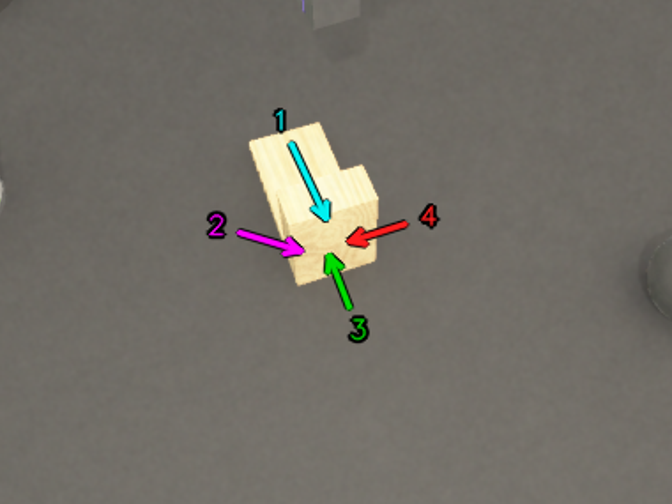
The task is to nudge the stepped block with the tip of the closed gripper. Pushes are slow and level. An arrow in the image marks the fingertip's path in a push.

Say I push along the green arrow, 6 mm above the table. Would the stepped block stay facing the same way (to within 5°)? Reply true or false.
true
